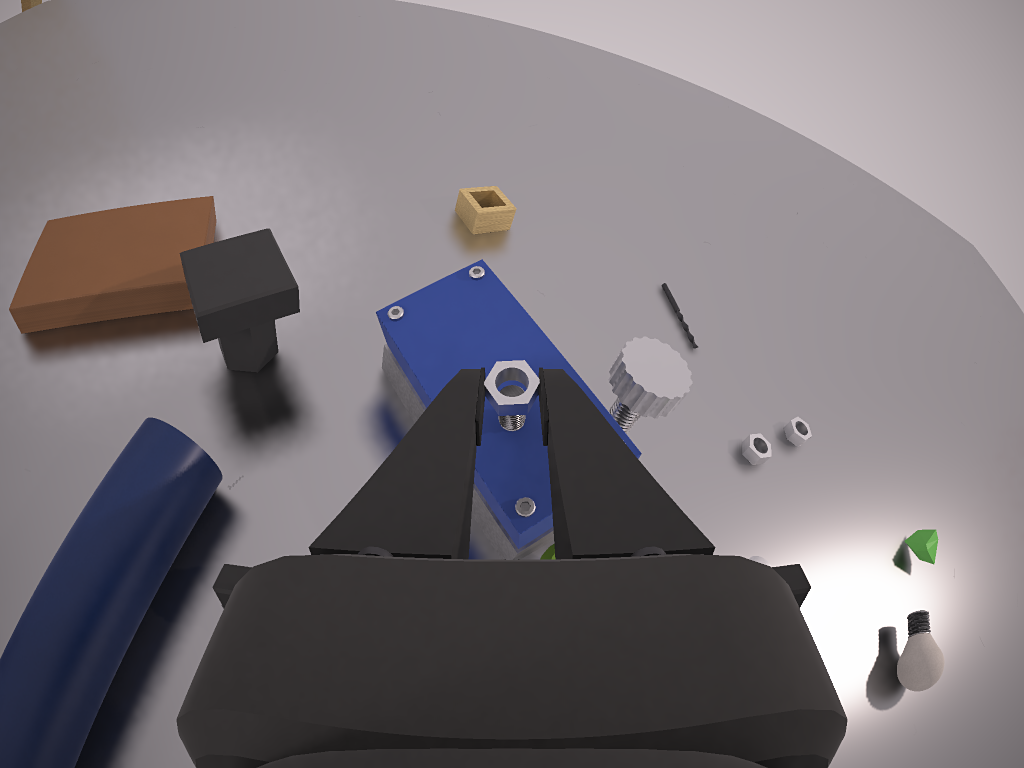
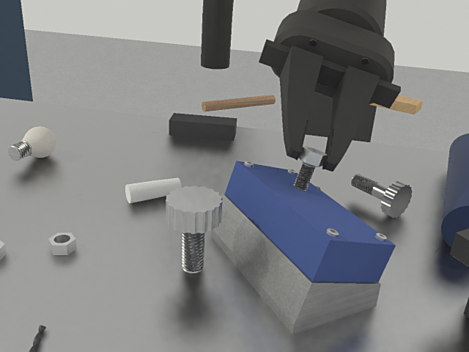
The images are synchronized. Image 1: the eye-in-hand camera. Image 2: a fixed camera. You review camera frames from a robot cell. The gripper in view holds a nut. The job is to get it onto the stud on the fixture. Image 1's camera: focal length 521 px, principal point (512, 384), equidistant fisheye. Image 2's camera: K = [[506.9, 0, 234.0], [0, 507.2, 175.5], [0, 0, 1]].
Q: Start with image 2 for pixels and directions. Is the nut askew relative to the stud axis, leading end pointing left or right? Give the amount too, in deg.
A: 0°
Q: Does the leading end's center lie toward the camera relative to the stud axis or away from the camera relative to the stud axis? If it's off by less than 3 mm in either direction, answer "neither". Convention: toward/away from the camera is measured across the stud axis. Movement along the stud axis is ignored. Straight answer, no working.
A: neither
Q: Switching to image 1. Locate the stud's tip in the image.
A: (512, 396)
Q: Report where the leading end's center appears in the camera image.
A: (512, 394)
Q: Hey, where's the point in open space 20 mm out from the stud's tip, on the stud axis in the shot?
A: (512, 357)
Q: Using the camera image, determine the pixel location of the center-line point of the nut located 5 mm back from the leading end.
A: (512, 385)
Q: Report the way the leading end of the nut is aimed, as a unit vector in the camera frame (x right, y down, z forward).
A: [0.00, 0.48, 0.87]
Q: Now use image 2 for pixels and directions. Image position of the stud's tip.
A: (309, 164)
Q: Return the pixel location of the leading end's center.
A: (310, 162)
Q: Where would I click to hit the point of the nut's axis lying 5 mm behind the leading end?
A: (313, 153)
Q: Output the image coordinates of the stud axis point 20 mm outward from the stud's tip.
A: (322, 129)
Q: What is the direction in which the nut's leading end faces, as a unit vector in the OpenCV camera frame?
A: [-0.32, 0.90, 0.28]
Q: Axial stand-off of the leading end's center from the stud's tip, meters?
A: 0.0012 m
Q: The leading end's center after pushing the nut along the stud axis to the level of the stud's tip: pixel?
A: (309, 164)
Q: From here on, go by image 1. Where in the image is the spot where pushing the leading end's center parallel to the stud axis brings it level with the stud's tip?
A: (512, 396)
